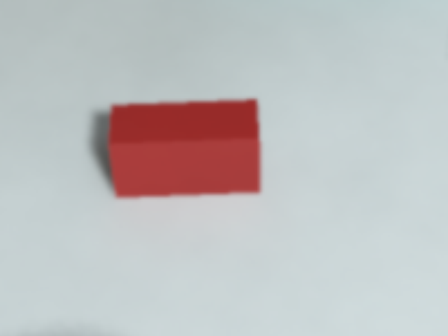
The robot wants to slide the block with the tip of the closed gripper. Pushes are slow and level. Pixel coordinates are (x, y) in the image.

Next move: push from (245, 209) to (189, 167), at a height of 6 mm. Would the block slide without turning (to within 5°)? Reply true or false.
false
